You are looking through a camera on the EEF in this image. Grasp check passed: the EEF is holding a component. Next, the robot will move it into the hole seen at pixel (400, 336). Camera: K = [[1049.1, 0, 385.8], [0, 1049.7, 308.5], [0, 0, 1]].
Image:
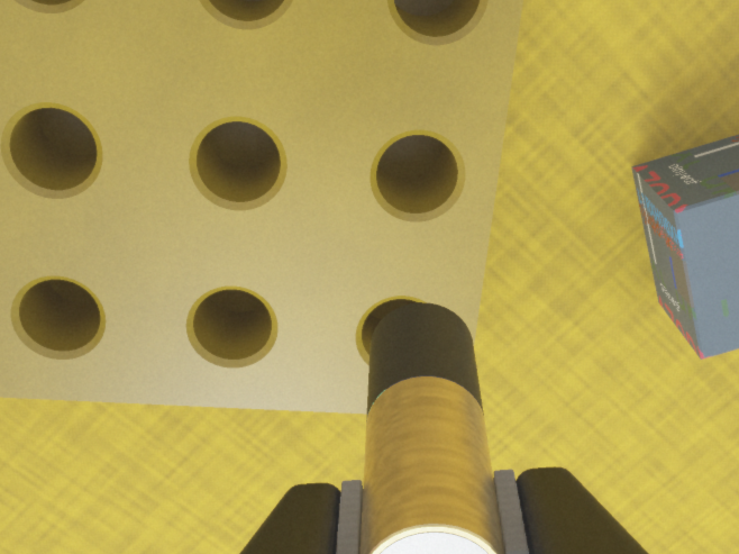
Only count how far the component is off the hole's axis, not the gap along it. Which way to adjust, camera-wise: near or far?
Far.

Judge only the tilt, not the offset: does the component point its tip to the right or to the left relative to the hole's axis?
Right

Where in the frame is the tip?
(421, 348)

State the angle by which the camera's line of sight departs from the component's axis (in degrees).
27

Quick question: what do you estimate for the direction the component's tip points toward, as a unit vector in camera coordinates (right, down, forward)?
[0.01, -0.42, 0.91]

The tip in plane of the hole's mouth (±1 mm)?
No

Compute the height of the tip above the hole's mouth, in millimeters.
57.5

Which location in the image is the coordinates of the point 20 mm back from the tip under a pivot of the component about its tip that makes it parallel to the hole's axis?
(438, 423)

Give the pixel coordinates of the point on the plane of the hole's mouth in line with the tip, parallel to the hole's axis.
(390, 210)
